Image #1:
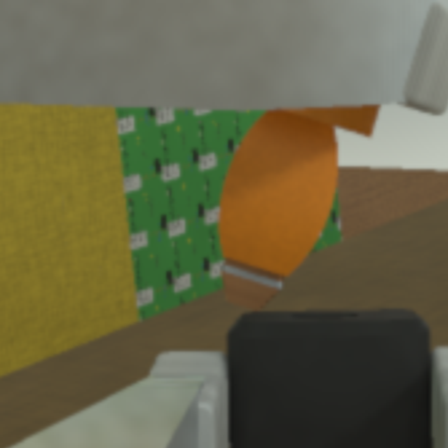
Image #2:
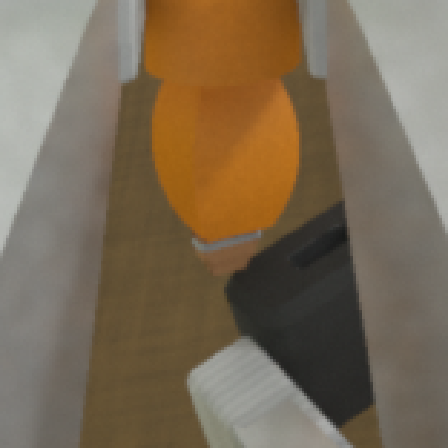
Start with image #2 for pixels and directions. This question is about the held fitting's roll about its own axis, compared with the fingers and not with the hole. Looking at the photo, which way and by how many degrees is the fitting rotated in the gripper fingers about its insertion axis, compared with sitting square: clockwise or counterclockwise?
counterclockwise, 27°
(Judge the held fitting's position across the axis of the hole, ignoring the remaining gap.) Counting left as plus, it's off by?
10.8 mm
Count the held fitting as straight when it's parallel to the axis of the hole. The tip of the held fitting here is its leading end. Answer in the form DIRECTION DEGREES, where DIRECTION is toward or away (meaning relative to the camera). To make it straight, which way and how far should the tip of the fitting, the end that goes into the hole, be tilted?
away 6
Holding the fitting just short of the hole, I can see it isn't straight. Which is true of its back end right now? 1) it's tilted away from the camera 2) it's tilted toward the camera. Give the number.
1
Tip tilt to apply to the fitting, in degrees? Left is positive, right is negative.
-18°
